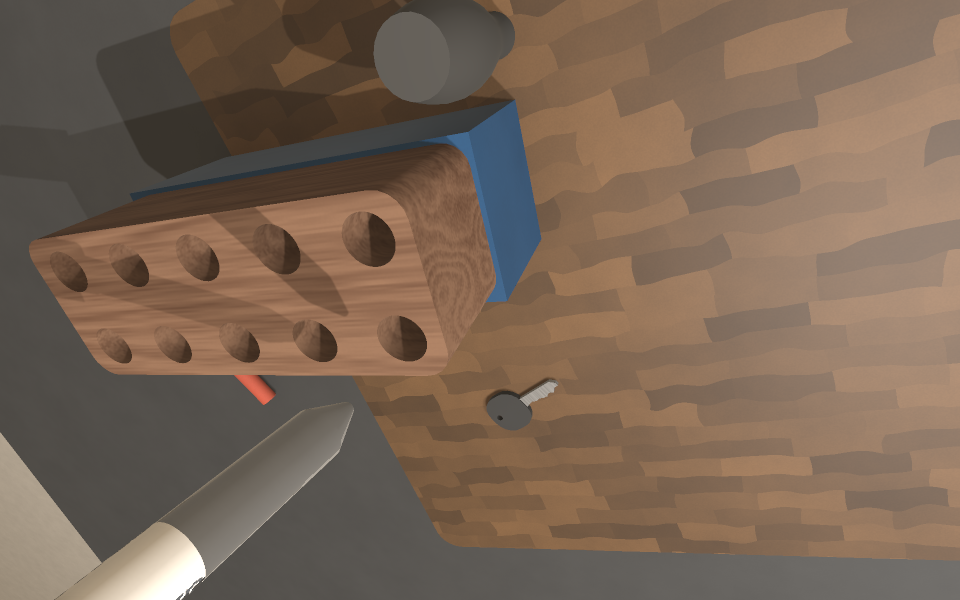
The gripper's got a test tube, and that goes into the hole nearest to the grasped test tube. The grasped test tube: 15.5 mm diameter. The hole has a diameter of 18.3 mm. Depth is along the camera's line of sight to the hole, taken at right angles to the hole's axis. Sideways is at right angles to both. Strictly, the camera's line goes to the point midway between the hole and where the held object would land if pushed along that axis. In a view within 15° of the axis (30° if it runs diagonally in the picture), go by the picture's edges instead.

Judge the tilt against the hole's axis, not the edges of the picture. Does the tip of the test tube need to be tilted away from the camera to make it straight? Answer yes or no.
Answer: no

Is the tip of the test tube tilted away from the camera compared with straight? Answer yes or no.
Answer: yes

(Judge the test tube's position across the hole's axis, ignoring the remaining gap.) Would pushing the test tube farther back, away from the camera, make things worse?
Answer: Yes

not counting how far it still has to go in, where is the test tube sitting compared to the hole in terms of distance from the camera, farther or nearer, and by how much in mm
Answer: farther, 8 mm
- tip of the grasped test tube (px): [348, 407]
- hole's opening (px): [401, 338]
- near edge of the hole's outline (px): [414, 322]
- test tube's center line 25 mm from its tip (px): [289, 457]
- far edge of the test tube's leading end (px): [345, 411]
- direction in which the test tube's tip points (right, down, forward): [0.40, -0.34, 0.85]
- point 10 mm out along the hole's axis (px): [388, 356]
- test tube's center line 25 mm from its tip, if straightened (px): [299, 470]
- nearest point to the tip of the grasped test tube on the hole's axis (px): [358, 393]
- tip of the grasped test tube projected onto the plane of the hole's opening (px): [391, 352]
